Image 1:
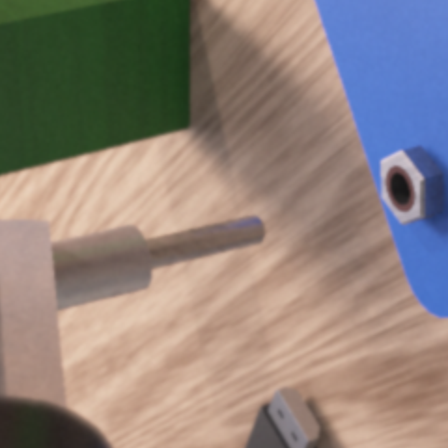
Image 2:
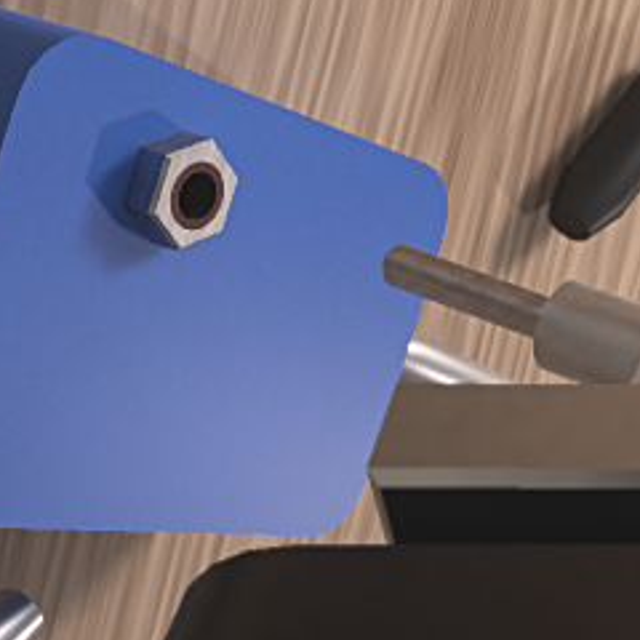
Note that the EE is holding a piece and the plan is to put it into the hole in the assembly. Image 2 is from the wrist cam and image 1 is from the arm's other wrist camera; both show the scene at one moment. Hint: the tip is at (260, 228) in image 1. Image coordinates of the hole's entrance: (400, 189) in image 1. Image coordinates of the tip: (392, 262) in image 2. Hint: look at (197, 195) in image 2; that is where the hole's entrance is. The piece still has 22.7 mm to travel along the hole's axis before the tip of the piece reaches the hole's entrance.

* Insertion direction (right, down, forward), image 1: [0.90, -0.27, 0.35]
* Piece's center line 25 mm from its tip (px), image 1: (86, 269)
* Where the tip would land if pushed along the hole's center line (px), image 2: (196, 201)
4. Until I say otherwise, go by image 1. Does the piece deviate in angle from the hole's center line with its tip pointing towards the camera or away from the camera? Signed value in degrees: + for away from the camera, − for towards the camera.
2.5
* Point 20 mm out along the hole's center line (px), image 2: (369, 249)
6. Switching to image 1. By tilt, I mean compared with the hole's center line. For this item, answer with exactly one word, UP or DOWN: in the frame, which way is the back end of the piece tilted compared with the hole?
UP
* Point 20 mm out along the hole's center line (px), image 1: (276, 225)
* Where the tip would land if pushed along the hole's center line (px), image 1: (401, 187)
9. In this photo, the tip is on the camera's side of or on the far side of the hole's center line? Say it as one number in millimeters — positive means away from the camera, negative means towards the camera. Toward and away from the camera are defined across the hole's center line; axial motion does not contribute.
-0.5
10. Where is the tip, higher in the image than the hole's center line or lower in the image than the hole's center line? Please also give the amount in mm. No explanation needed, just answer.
Higher, 0.1 mm
